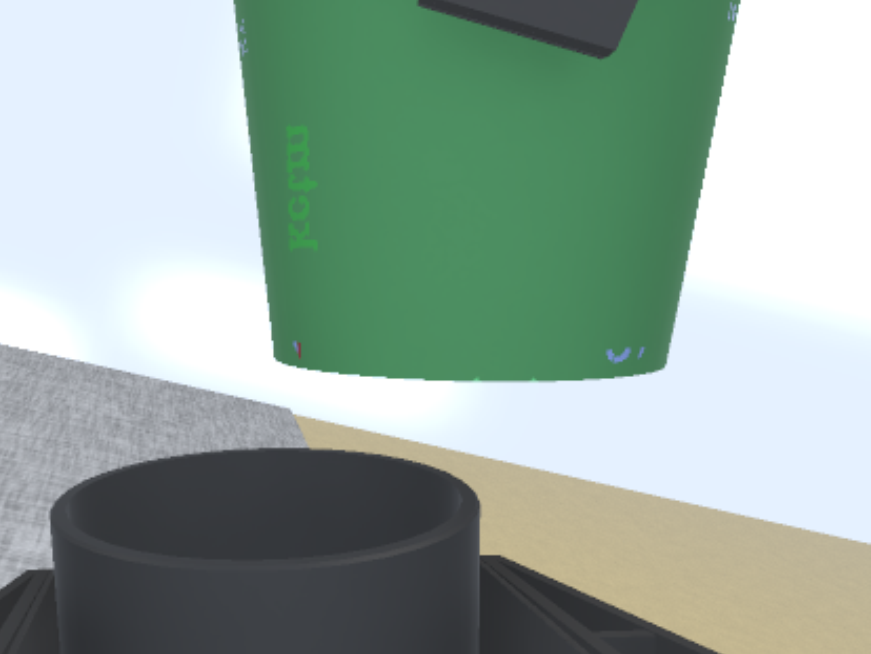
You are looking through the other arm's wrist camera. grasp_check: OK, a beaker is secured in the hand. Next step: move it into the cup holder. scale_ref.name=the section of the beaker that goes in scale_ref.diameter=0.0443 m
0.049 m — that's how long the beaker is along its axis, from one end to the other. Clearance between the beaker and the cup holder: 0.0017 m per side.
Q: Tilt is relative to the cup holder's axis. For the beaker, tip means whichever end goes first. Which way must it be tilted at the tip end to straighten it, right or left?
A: right
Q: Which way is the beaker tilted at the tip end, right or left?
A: Left
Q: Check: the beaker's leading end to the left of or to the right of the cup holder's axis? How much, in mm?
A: Right, 24 mm
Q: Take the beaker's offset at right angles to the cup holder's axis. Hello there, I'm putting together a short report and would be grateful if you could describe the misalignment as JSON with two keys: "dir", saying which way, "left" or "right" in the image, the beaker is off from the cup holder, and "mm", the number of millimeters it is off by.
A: {"dir": "right", "mm": 24}
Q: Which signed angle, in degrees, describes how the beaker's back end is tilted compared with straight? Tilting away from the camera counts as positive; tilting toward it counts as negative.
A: +2°
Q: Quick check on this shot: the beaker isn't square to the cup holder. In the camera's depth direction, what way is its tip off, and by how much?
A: Toward the camera, 2°
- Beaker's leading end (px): (459, 357)
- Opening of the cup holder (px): (261, 494)
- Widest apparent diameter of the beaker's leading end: 390 px
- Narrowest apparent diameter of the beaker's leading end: 39 px
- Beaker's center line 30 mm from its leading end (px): (469, 96)
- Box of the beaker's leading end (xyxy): [274, 341, 665, 381]
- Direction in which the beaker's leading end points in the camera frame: [0.01, 0.99, 0.16]
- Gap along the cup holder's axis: 16 mm
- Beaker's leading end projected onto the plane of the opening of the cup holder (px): (459, 486)
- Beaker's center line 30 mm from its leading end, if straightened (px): (461, 96)
